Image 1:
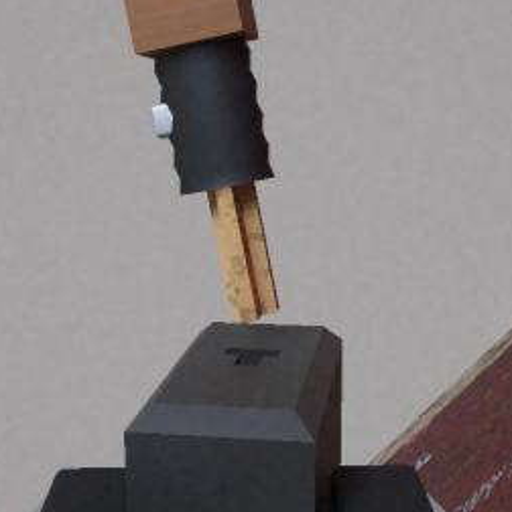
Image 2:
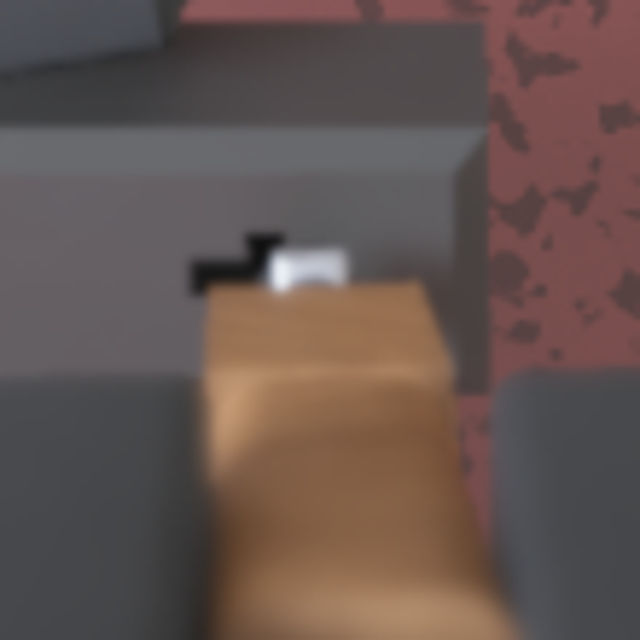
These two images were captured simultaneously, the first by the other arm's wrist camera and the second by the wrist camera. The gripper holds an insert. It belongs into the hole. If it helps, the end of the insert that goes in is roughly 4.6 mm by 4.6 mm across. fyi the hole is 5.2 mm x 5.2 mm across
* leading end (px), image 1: (253, 317)
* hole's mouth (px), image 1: (250, 357)
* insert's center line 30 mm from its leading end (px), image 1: (191, 9)
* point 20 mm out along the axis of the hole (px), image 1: (249, 145)
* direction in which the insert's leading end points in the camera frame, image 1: [0.19, 0.98, 0.10]
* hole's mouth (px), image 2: (237, 277)
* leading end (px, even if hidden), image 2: (300, 294)
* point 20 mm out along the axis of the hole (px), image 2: (207, 435)
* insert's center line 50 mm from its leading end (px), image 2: (336, 540)
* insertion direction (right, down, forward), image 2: [0.03, -0.20, 0.98]
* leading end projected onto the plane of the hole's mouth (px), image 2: (302, 273)
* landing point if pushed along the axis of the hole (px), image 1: (253, 346)
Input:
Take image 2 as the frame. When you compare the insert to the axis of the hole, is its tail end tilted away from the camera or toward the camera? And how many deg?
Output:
toward, 12.5 degrees
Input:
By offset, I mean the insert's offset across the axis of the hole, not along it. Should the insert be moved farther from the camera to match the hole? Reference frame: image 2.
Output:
Yes
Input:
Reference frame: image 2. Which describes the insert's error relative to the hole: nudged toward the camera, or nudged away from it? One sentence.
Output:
It's nudged toward the camera.
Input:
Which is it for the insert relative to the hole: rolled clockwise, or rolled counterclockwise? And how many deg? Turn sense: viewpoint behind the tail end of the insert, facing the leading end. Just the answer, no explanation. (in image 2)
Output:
0.0 degrees
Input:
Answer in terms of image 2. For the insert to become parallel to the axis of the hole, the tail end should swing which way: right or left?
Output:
left
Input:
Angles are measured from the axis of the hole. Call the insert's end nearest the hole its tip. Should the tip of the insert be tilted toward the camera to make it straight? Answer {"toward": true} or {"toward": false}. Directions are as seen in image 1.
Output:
{"toward": false}
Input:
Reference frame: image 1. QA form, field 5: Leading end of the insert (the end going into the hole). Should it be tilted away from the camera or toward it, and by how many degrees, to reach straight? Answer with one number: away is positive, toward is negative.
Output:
6.5°
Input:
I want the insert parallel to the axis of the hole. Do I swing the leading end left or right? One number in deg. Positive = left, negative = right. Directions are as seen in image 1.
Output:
11.0
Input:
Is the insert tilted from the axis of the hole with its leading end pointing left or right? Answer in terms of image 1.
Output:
right
